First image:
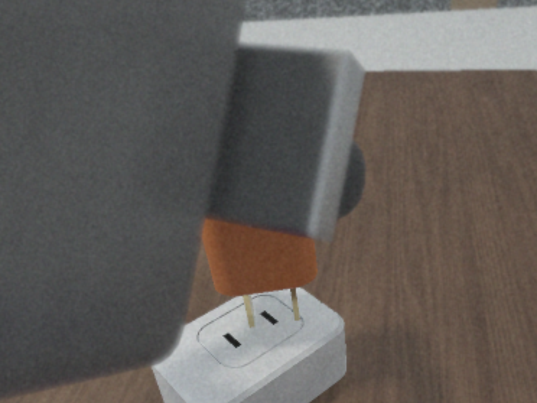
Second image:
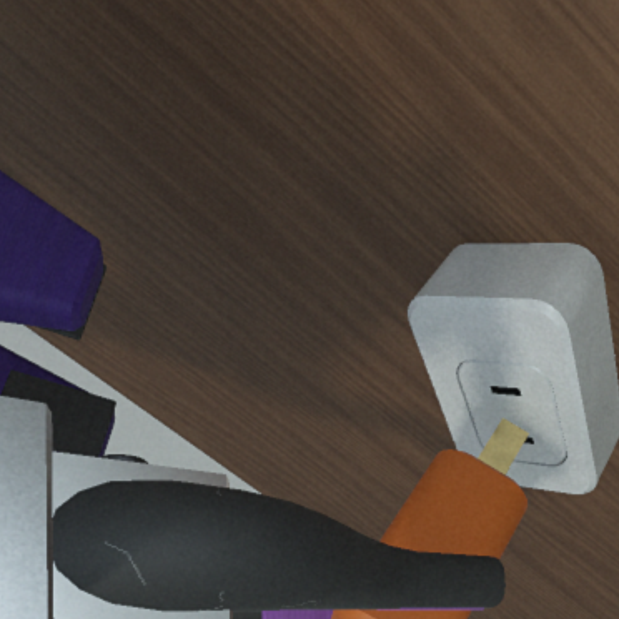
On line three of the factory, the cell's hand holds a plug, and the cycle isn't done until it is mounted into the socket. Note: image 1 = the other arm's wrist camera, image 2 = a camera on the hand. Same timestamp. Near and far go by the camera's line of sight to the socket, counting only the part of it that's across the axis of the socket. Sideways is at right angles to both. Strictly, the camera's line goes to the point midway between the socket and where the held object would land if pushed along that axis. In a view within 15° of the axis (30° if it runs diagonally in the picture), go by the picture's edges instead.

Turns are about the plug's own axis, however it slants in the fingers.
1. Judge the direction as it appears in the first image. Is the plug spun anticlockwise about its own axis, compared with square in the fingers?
yes
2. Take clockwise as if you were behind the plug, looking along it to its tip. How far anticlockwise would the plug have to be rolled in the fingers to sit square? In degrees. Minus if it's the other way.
-30
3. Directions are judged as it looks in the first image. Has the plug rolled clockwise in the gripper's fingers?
no
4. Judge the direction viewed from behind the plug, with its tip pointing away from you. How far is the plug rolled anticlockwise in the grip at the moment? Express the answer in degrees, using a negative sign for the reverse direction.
30
